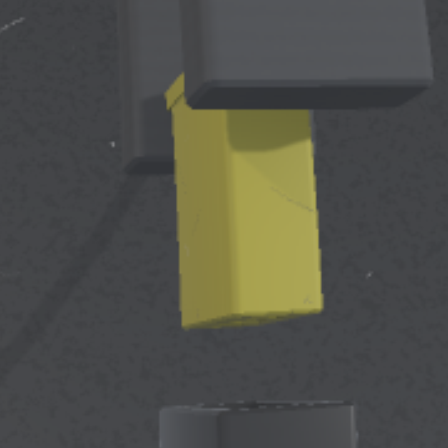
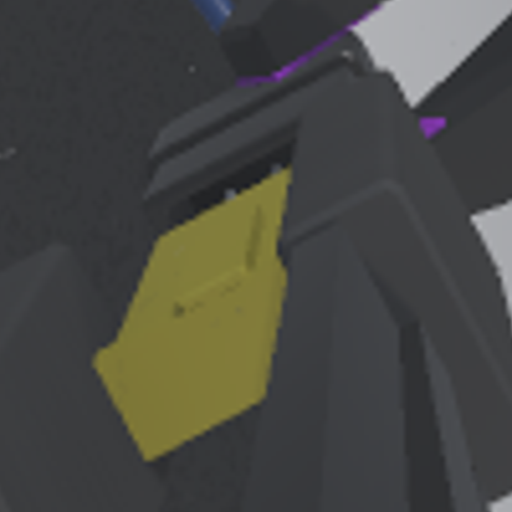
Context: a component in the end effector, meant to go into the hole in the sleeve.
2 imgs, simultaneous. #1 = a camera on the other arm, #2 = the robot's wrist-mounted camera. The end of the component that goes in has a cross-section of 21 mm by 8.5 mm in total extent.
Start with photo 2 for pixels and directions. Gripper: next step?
It's lined up and straight, so push it straight in.

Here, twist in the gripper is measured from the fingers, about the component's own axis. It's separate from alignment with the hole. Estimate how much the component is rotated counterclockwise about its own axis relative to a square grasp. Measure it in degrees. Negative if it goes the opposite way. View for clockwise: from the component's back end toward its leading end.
0
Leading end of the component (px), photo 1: (247, 321)
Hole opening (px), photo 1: (249, 404)
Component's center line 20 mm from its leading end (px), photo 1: (236, 120)
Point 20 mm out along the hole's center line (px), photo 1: (240, 200)
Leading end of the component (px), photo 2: (266, 227)
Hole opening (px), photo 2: (271, 199)
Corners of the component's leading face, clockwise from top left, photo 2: (154, 239), (338, 139), (378, 214), (194, 314)
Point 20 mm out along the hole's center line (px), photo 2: (256, 276)
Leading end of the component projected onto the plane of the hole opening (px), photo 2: (271, 198)
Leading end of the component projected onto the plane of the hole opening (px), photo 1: (249, 404)
